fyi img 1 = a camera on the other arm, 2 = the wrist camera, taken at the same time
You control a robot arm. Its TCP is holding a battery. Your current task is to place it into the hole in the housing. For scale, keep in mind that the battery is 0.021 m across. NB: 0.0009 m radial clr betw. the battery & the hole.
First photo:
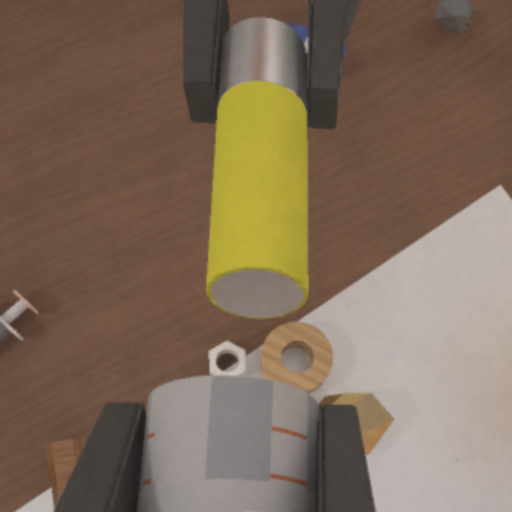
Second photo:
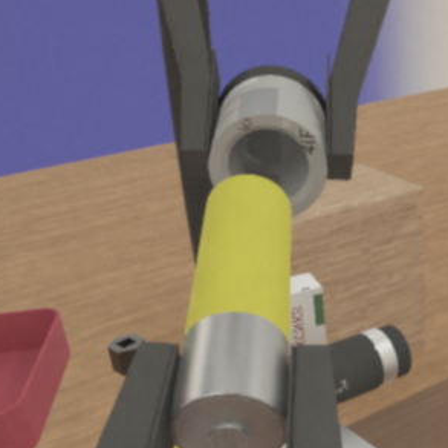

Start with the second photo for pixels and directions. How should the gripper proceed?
Swing the battery's rear end 3° nearer to the camera, pivoting on its tip. Shift the battery 0.0038 m to the right and 0.0009 m further from the camera. Then slide it straight in.
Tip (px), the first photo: (257, 295)
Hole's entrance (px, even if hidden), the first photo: (234, 405)
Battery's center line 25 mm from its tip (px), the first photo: (260, 198)
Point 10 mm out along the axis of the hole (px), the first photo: (237, 359)
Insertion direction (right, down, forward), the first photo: [0.02, 0.93, -0.36]
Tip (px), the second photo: (249, 210)
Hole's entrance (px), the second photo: (268, 170)
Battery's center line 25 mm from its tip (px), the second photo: (243, 273)
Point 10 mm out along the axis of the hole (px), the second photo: (266, 188)
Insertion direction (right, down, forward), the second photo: [-0.05, -0.63, 0.77]
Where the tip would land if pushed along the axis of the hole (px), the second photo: (255, 165)
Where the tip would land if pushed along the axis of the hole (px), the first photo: (252, 403)
